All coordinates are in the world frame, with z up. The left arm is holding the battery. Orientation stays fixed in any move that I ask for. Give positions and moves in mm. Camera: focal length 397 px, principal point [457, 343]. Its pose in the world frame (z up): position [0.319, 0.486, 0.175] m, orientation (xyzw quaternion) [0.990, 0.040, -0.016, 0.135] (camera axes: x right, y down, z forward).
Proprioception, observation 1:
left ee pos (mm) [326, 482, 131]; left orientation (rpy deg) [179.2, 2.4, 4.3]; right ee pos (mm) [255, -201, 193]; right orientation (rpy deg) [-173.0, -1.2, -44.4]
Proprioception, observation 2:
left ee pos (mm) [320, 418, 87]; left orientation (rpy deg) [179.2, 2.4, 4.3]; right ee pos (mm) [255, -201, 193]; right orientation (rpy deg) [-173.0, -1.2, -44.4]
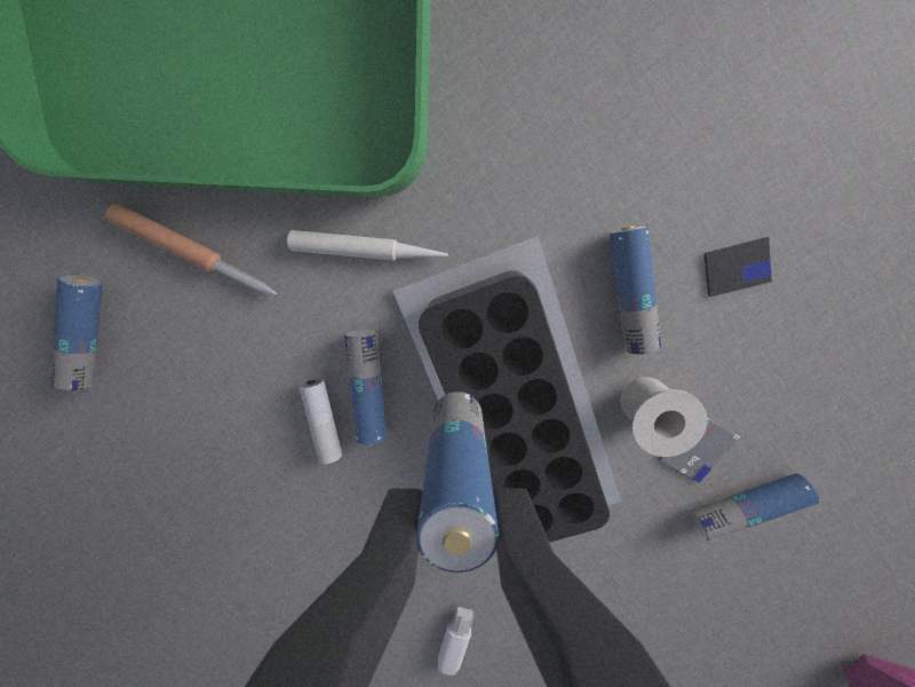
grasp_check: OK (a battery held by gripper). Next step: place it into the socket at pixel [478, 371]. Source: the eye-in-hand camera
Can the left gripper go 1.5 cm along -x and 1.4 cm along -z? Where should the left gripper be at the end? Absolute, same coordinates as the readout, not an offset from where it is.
[305, 418, 73]
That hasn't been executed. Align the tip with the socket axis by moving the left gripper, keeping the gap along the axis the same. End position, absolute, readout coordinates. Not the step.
[328, 418, 87]
